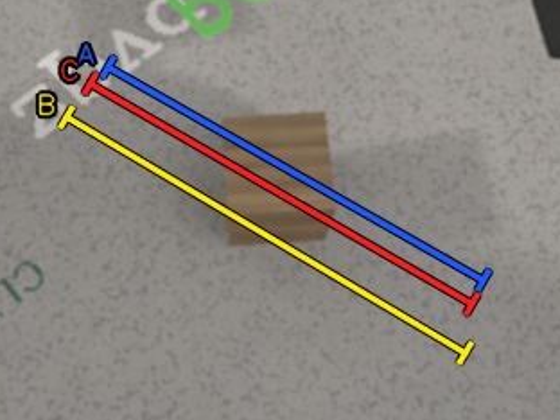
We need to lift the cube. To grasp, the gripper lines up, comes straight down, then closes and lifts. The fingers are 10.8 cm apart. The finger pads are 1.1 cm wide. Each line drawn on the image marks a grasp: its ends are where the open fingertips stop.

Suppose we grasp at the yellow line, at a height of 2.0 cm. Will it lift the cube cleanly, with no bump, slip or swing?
No.
